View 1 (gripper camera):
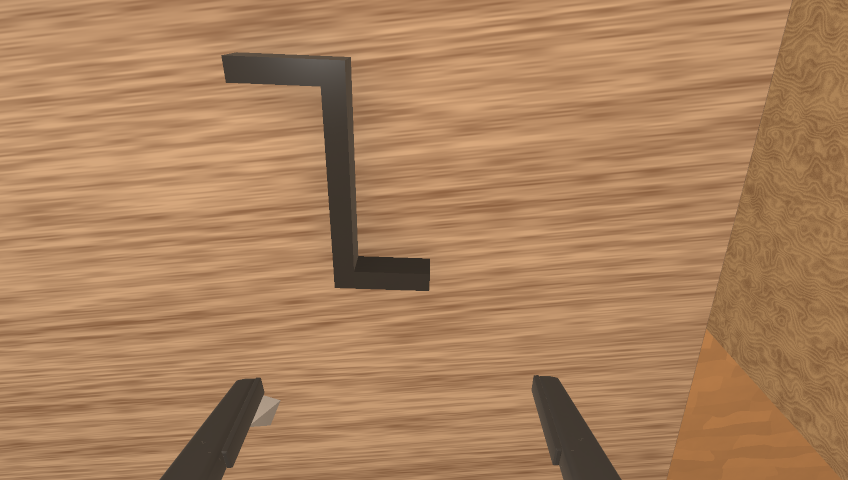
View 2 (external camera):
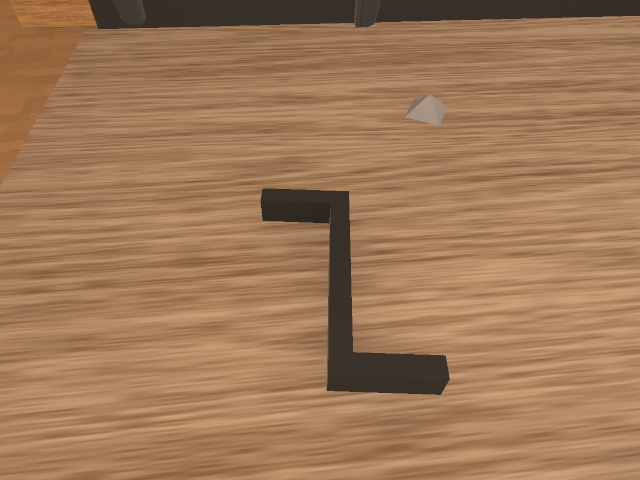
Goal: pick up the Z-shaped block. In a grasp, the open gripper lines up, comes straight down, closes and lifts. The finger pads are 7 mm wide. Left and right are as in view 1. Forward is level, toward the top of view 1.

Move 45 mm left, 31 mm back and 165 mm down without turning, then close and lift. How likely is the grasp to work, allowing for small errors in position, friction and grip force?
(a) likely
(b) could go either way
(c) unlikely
a

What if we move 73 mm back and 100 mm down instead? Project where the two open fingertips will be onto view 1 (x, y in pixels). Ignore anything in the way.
(339, 345) and (481, 344)

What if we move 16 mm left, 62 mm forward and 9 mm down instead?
(175, 192) and (493, 188)
